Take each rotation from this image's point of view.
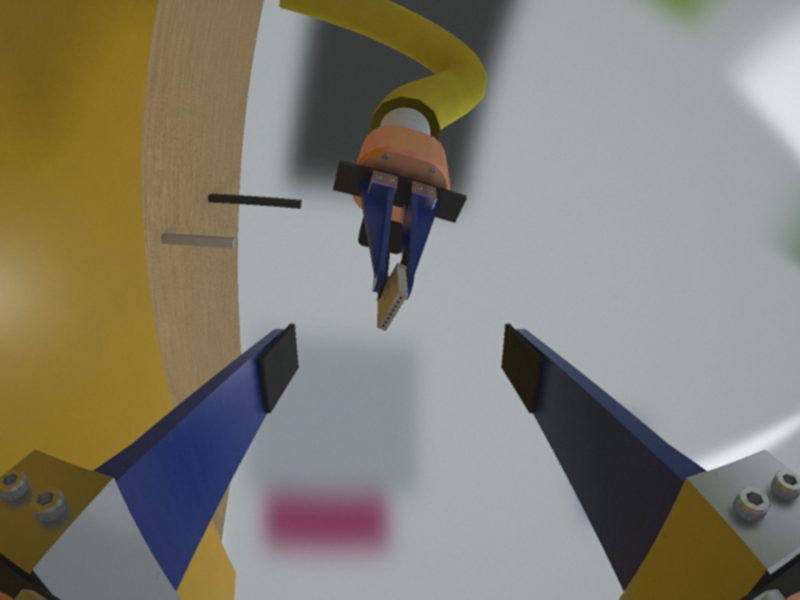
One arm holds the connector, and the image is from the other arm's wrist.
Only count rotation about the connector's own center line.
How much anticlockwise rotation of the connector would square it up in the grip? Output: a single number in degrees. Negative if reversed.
11
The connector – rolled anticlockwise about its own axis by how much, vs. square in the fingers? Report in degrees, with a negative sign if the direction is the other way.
-11
